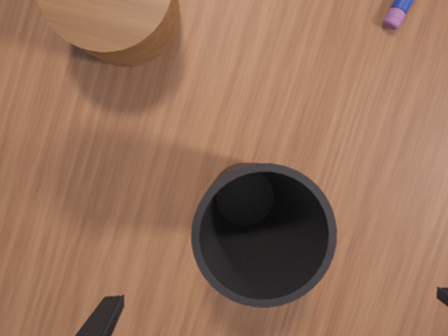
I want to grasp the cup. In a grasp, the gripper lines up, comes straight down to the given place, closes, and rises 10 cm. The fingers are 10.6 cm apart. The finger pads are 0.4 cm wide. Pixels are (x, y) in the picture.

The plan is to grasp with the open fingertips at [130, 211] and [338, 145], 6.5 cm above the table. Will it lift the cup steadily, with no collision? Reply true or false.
false
